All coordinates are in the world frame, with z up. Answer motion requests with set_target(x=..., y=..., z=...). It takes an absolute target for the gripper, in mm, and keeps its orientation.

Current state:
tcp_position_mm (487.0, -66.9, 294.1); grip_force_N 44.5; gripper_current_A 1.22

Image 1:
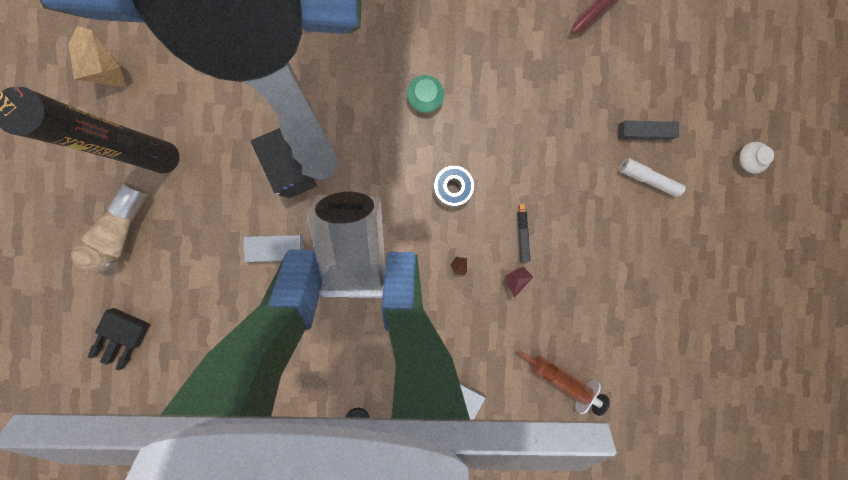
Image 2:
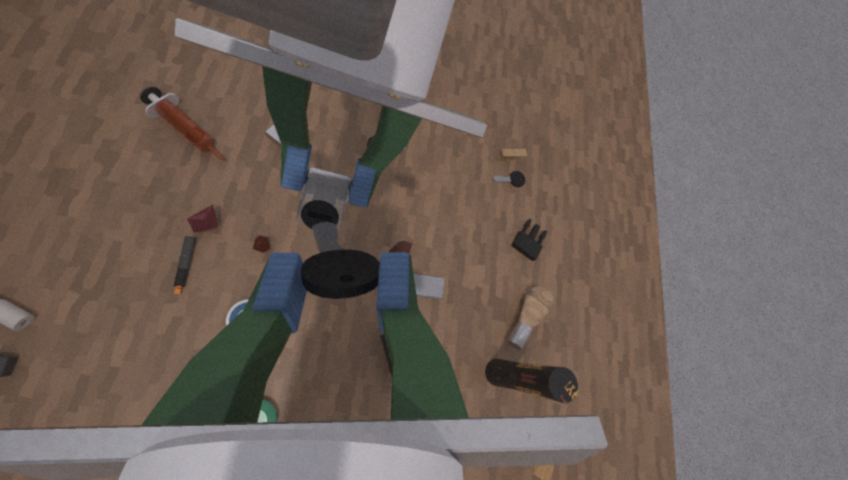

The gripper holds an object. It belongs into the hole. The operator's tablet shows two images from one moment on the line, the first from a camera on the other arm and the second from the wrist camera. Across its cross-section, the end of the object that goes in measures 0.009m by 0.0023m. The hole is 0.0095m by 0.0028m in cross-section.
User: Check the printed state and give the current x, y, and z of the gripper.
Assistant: (487.0, -66.9, 294.1)
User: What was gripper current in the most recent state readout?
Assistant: 1.22 A
